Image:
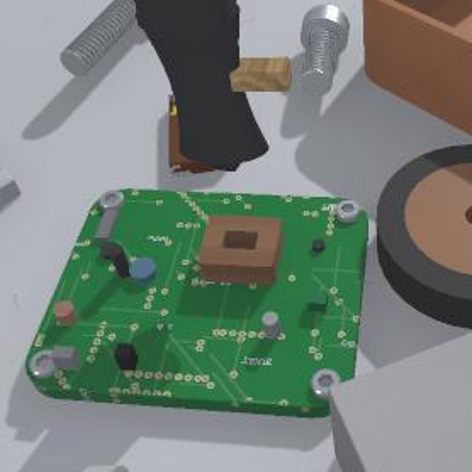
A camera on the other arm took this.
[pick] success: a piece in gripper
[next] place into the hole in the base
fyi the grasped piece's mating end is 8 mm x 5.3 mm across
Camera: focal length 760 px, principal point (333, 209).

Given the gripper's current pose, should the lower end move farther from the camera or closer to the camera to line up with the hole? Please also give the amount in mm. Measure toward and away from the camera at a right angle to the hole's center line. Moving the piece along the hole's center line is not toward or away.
closer, 9.9 mm
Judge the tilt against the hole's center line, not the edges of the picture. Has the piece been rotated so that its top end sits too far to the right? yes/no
no
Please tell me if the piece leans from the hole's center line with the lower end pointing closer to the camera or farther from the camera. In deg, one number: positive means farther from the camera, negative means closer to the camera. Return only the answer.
-1
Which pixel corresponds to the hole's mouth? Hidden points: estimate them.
(240, 239)
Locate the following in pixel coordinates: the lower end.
(229, 167)
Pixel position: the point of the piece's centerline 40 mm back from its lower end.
(190, 22)
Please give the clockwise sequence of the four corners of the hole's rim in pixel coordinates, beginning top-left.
(225, 230), (258, 232), (254, 249), (221, 247)
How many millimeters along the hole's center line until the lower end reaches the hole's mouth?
14.9 mm
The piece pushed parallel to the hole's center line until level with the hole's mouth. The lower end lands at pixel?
(238, 209)
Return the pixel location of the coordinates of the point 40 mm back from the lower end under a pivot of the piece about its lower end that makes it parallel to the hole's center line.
(198, 23)
